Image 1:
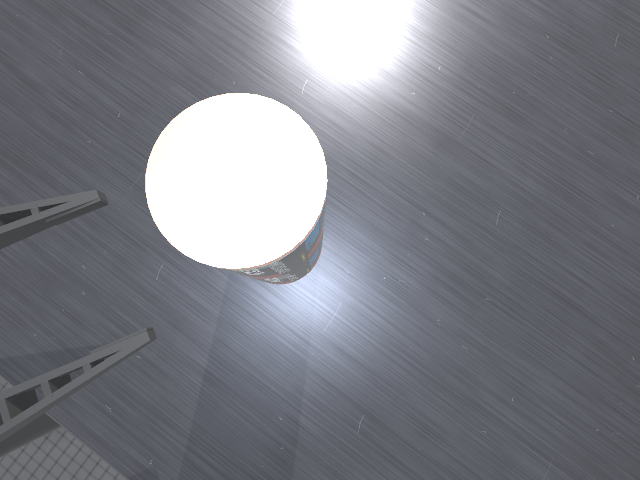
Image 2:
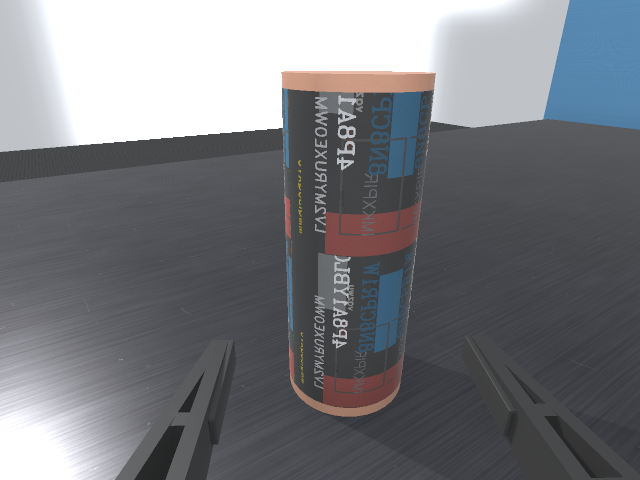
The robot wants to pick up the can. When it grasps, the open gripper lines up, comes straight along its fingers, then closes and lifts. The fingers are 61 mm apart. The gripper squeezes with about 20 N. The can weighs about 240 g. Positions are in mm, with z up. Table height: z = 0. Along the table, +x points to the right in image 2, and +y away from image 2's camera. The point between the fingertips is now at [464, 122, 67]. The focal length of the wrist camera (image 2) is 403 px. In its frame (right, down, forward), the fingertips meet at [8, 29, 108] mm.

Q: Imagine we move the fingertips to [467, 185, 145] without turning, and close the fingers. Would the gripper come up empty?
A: Yes.

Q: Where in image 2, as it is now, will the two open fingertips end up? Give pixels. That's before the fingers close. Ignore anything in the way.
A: [263, 36] and [445, 38]
